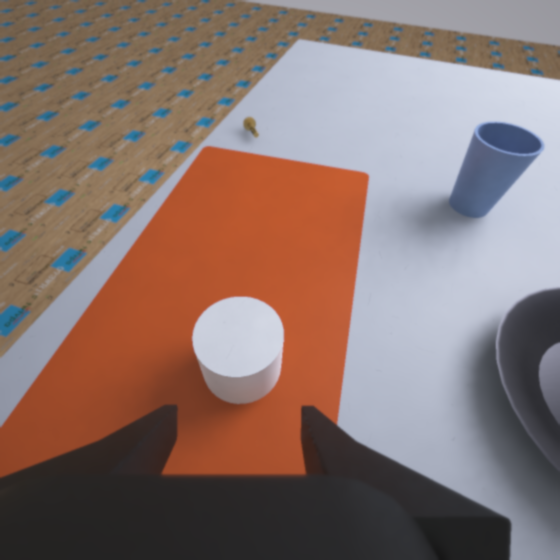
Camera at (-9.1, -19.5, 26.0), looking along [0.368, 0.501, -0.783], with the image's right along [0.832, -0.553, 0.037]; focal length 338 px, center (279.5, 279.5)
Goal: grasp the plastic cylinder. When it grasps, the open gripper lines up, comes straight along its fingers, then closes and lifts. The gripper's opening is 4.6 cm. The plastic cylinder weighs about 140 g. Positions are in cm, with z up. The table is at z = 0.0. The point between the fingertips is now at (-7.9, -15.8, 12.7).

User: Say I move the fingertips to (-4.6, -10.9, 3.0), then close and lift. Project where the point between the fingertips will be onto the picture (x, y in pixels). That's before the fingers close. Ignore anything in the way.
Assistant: (253, 373)

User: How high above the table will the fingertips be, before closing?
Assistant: 3.0 cm

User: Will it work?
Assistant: No.
